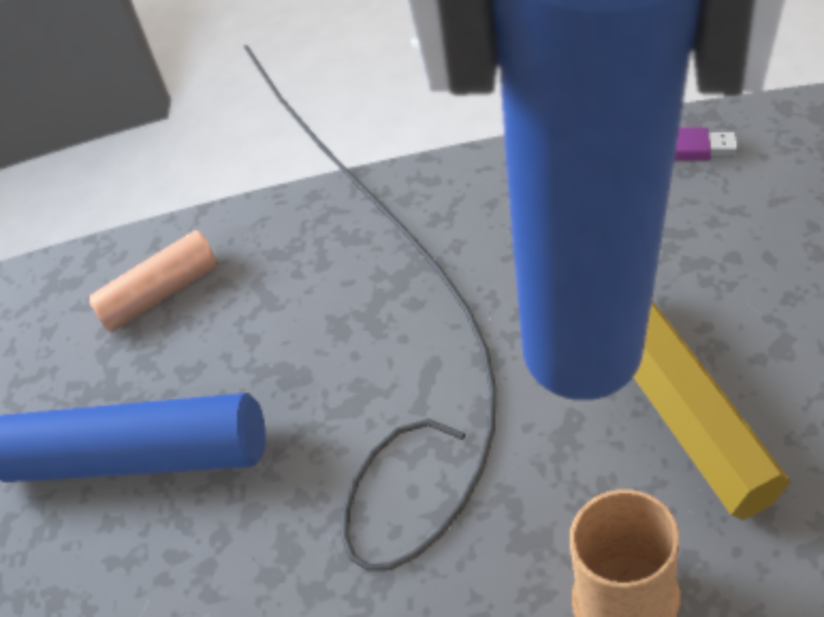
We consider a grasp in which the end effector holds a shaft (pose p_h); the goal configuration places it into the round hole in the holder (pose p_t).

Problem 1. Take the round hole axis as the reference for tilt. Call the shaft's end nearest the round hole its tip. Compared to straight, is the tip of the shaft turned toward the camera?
No

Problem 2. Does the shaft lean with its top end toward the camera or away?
toward

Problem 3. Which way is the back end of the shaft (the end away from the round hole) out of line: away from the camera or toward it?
Toward it

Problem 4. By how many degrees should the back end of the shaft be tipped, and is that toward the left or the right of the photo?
3°, toward the left.

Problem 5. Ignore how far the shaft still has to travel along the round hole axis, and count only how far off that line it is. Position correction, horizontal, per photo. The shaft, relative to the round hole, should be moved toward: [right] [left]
Right

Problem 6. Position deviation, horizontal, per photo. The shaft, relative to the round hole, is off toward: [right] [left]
Left

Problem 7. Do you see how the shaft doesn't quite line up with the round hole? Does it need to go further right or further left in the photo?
It needs to go further right.

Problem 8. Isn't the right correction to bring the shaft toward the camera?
Yes

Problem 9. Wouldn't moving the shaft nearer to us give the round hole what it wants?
Yes
